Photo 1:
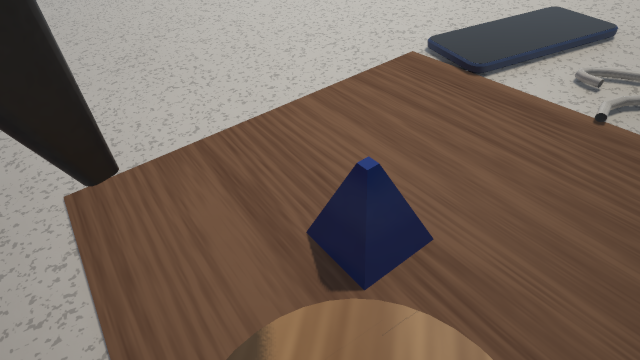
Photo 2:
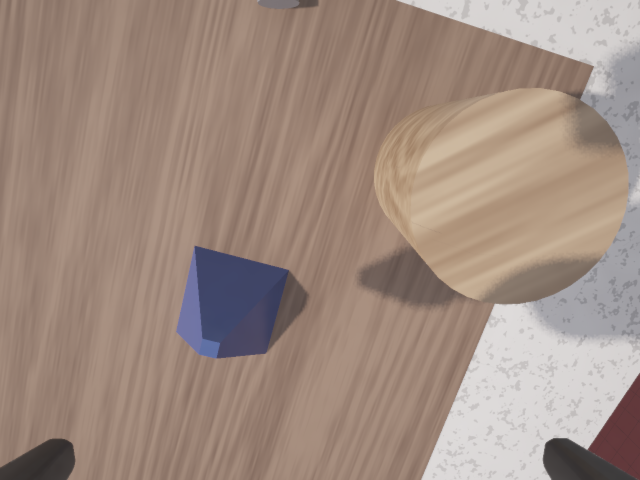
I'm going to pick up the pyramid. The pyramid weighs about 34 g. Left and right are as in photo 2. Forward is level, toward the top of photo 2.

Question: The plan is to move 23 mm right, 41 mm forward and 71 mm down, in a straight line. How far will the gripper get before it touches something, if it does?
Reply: About 43 mm

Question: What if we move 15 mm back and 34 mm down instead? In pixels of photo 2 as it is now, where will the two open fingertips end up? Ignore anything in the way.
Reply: [139, 415] and [482, 414]

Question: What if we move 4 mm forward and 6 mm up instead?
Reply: [56, 457] and [560, 456]

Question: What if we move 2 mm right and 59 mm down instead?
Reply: [167, 334] and [466, 335]
